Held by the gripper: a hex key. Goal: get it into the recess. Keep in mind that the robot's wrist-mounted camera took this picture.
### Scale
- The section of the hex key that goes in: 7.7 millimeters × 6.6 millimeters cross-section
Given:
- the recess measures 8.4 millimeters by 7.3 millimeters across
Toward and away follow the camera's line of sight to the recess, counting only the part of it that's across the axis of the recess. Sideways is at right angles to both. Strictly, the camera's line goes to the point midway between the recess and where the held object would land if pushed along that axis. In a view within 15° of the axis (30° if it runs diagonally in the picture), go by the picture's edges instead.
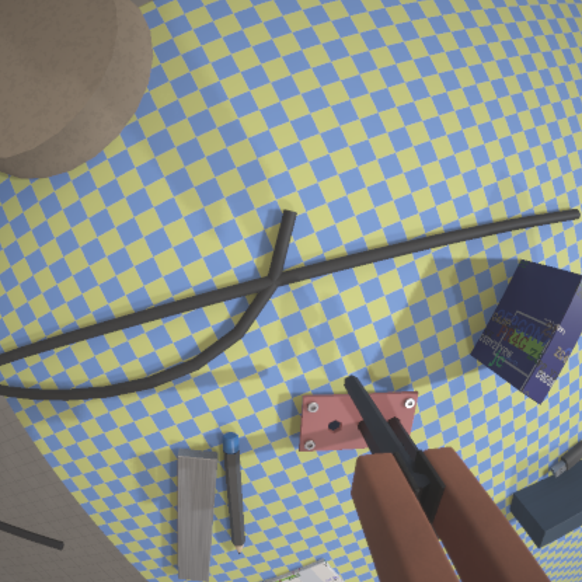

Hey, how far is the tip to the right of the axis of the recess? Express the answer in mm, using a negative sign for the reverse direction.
18
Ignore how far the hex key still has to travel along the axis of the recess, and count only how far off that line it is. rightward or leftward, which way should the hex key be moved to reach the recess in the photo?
leftward
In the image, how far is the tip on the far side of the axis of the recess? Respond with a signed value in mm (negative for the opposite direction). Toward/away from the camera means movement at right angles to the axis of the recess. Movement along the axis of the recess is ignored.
-33
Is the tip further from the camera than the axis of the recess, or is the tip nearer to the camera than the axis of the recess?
nearer
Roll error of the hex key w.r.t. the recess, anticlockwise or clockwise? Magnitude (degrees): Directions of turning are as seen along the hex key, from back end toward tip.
Unclear from this view: somewhere between 21° clockwise and 9° anticlockwise. A closer look or another angle would help.
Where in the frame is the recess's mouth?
[334, 426]
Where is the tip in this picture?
[350, 381]
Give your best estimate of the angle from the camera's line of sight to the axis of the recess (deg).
34
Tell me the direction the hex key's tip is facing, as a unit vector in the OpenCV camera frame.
[-0.02, -0.28, 0.96]
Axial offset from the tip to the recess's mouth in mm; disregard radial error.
19 mm
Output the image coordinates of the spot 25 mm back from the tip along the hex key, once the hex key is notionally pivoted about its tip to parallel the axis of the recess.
[365, 405]
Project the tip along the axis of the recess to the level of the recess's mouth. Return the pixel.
[341, 365]
